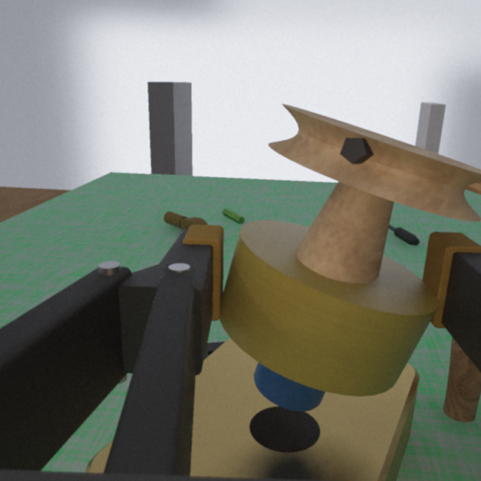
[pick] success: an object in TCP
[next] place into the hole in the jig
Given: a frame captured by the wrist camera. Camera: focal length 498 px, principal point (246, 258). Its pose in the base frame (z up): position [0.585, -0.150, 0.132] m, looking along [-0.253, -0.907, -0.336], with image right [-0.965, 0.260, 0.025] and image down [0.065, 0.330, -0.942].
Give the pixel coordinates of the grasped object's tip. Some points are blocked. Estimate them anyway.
(286, 388)
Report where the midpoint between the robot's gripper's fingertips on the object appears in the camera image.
(323, 267)
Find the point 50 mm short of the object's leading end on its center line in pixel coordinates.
(345, 242)
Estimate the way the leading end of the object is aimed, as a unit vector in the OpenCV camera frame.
[-0.30, 0.90, 0.33]
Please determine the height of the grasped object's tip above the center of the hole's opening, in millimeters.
15 mm
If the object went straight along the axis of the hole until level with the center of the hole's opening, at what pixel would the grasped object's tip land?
(284, 427)
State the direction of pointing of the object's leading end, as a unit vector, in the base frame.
[0.26, -0.08, -0.96]
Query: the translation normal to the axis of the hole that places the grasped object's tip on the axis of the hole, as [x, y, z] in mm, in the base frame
[-0.1, 0.1, 0.0]
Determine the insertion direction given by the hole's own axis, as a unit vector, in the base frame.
[0.00, 0.00, -1.00]
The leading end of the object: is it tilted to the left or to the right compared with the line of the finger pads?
Left
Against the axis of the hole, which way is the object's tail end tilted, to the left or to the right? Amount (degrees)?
Right, 16 degrees
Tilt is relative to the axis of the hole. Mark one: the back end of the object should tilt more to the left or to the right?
left
